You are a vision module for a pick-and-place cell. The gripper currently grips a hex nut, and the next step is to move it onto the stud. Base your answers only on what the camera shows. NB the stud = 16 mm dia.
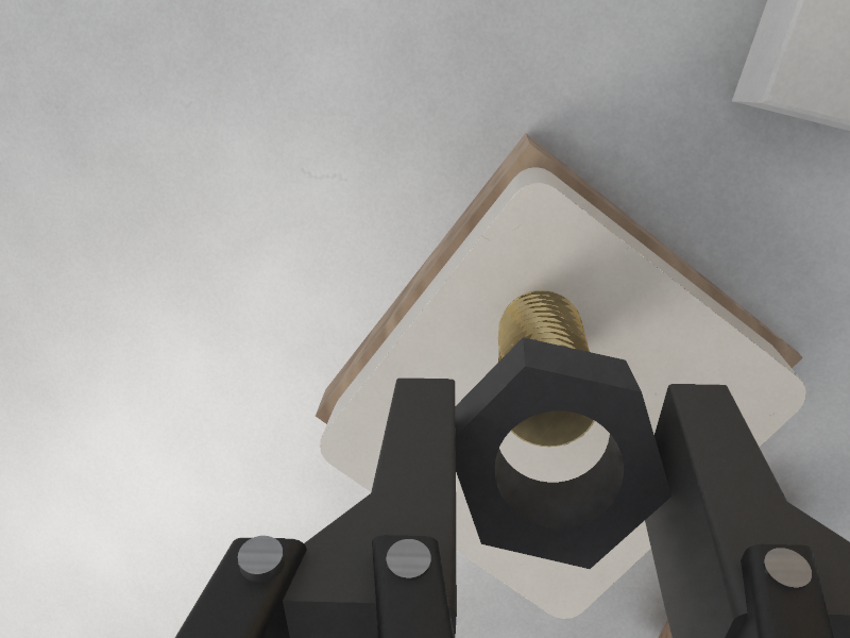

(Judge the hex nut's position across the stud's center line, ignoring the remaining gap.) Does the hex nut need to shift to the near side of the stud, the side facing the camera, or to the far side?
near
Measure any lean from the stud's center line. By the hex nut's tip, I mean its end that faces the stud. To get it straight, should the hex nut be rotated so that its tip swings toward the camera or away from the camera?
Toward the camera
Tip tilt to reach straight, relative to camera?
6° toward the camera.
